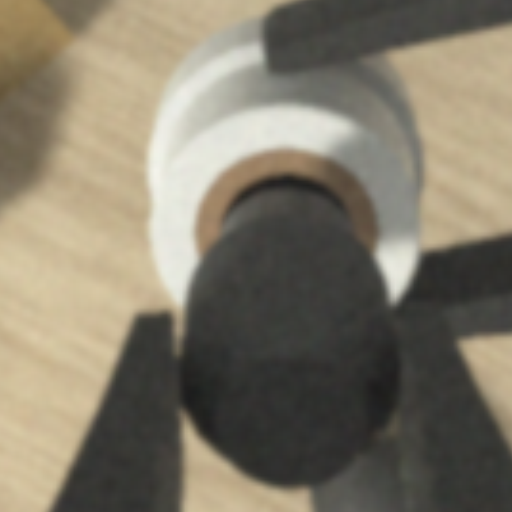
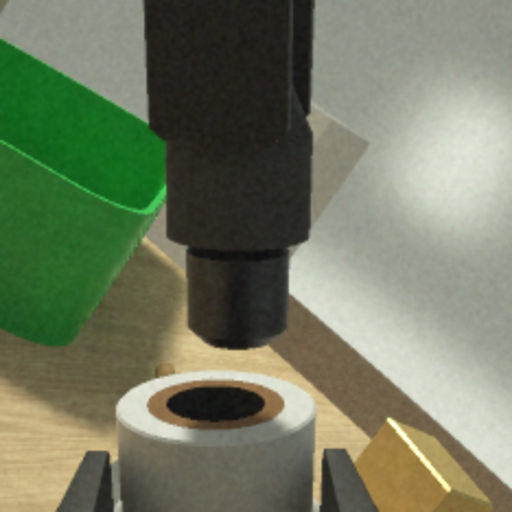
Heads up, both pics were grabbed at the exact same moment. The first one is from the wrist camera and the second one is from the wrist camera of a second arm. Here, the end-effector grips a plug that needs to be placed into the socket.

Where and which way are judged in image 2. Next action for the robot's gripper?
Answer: Shift the plug 3 mm left and 1 mm to the far side. Then push it straight in.
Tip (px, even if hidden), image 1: [286, 245]
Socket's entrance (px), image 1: [286, 234]
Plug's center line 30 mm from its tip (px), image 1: [290, 398]
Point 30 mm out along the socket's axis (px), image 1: [286, 378]
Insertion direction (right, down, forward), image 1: [-0.03, -0.52, 0.85]
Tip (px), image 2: [237, 338]
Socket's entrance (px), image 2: [215, 403]
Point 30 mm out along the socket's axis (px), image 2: [214, 182]
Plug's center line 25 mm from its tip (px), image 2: [238, 149]
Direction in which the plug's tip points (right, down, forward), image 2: [-0.01, 0.88, 0.48]
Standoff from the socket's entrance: 9 mm
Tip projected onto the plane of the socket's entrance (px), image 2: [237, 404]
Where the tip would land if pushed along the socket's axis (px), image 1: [286, 207]
